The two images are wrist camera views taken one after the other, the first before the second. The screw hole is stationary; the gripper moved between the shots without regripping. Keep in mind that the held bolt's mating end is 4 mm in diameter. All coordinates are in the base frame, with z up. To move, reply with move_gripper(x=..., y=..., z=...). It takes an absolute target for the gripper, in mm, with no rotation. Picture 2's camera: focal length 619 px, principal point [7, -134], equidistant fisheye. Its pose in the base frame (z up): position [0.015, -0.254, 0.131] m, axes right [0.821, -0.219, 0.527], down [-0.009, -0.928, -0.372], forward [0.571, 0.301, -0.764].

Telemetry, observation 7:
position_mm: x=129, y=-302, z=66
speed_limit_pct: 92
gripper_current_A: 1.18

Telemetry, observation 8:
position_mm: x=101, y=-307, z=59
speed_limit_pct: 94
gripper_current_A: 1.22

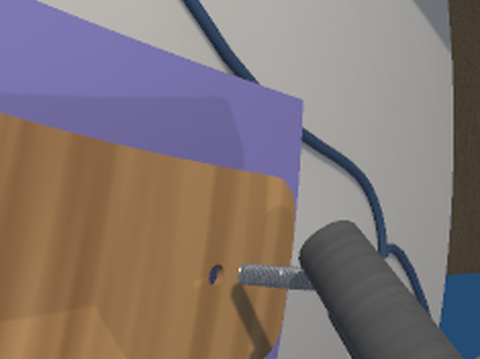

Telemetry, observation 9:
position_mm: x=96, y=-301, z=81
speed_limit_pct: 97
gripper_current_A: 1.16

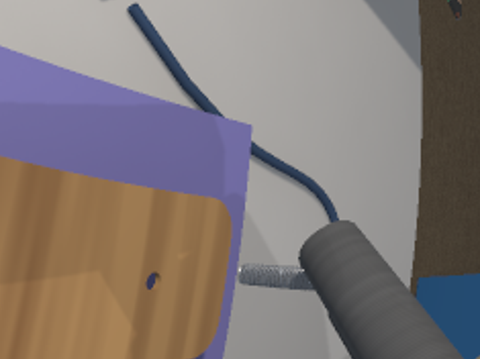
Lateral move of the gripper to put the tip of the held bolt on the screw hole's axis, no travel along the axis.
move_gripper(x=98, y=-306, z=81)
